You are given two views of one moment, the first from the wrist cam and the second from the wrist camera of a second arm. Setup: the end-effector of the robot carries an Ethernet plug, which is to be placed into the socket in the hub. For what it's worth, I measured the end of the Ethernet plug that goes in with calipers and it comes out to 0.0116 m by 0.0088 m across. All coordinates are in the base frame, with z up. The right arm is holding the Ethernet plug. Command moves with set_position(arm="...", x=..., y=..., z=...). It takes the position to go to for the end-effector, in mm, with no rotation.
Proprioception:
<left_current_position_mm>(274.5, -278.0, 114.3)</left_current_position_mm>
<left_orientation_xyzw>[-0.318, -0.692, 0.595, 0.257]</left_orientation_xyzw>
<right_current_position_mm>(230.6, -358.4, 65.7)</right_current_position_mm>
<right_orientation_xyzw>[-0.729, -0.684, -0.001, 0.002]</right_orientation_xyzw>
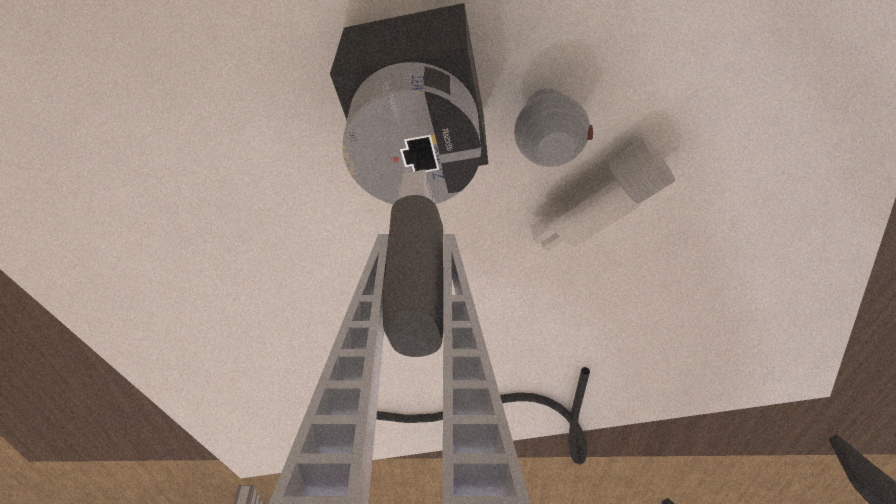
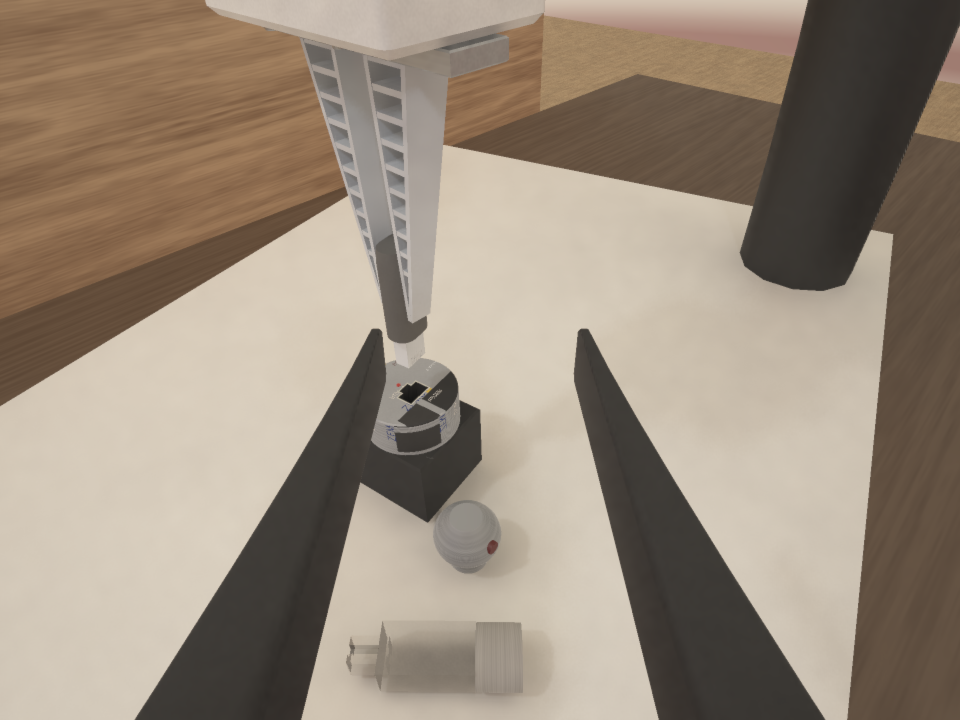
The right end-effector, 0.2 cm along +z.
set_position(arm="right", x=230.6, y=-358.4, z=67.7)
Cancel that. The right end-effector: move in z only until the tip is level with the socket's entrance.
set_position(arm="right", x=230.6, y=-358.4, z=46.8)
